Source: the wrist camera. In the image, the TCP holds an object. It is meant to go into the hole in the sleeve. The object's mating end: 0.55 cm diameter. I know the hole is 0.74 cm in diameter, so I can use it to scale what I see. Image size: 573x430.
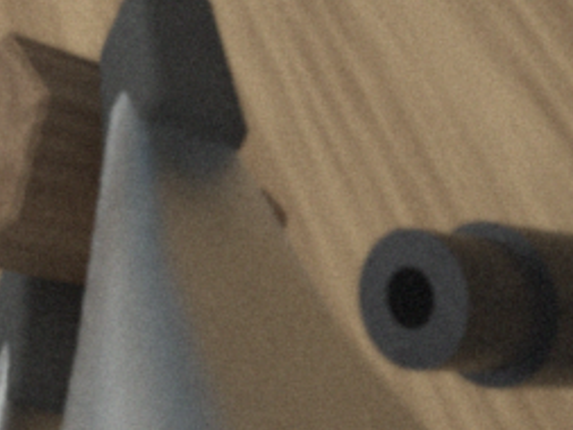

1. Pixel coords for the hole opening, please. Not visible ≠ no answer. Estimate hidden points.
(409, 297)
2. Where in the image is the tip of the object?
(276, 220)
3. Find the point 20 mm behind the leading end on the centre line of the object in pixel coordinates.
(128, 181)
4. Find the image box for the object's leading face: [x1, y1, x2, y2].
[266, 206, 287, 234]
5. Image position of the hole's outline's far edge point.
(385, 294)
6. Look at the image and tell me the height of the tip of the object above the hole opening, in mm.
28.8
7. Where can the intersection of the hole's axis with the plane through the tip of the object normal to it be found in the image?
(228, 285)
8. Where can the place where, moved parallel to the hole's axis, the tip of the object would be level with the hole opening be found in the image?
(456, 241)
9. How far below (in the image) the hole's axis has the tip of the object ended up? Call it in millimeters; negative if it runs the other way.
-6.8
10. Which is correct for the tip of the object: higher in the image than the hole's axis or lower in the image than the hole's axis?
higher
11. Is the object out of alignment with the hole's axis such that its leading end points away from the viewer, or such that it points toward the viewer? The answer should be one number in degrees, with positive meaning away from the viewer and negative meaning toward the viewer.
5
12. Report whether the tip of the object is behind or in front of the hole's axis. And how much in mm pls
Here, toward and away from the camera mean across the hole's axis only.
6.8 mm in front
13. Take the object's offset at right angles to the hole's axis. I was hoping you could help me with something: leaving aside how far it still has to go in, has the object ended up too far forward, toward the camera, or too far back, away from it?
forward
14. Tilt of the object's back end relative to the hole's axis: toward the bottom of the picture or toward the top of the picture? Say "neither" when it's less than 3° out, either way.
up
